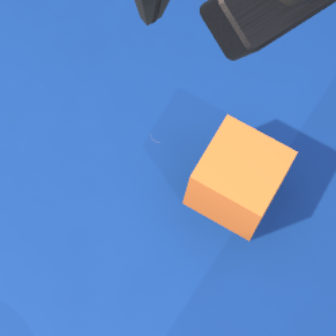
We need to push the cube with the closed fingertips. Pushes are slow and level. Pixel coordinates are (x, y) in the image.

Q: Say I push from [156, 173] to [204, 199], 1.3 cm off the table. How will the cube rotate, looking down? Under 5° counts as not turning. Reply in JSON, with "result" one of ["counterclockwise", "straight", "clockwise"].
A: {"result": "counterclockwise"}
